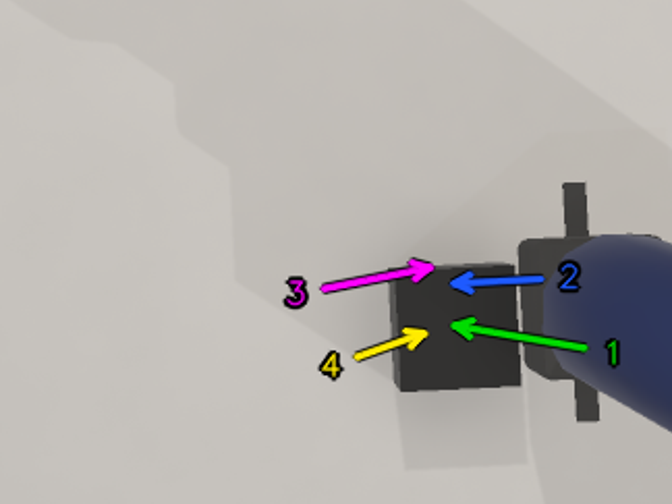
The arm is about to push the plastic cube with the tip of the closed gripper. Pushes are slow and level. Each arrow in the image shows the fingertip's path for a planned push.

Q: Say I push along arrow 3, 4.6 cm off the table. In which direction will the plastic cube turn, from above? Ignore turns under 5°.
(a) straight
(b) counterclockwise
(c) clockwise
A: c
